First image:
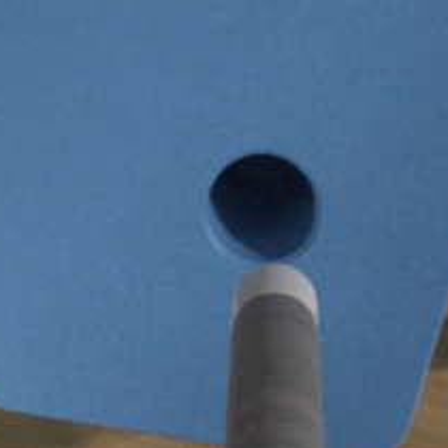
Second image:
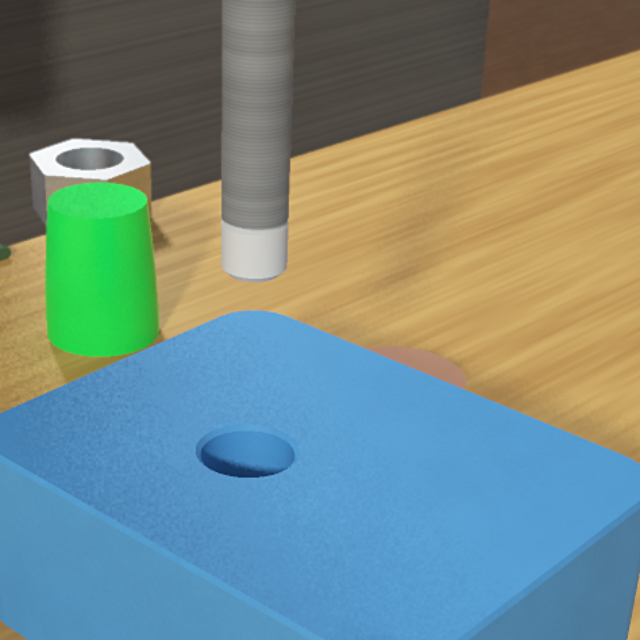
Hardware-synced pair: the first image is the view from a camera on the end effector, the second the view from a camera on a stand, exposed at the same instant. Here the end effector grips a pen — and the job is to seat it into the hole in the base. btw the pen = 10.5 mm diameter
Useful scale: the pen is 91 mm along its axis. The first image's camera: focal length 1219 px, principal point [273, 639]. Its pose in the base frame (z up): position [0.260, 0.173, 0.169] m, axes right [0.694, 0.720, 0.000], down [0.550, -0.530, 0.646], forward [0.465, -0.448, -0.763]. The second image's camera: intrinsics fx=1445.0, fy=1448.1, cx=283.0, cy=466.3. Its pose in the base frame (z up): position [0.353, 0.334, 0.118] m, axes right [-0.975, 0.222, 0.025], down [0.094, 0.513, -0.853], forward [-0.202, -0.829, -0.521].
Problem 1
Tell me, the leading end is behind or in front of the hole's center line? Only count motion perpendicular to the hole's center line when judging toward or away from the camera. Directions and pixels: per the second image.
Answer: in front

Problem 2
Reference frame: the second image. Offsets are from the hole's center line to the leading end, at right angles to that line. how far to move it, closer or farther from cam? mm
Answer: farther, 2.6 mm

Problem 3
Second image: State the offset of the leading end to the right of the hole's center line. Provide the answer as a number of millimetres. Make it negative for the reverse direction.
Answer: +0.6

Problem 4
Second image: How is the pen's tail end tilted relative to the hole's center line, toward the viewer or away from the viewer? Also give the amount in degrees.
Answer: 0°

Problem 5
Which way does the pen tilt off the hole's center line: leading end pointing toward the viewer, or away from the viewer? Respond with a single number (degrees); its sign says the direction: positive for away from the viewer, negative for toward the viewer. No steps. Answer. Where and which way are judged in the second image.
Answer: 0
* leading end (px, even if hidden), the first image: [274, 300]
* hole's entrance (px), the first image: [261, 211]
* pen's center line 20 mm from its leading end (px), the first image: [274, 377]
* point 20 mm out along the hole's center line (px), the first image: [260, 267]
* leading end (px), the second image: [254, 271]
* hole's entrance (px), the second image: [247, 450]
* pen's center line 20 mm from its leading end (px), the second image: [256, 148]
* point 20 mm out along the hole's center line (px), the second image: [249, 346]
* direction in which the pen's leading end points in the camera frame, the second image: [-0.03, 0.85, 0.52]
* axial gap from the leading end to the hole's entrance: 34.6 mm
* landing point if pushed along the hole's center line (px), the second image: [251, 458]
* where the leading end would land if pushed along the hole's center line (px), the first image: [274, 199]

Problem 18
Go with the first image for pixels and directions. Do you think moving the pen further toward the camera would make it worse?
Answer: Yes

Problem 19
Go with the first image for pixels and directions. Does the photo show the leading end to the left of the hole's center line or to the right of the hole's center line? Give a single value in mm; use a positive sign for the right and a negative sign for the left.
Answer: +1.9
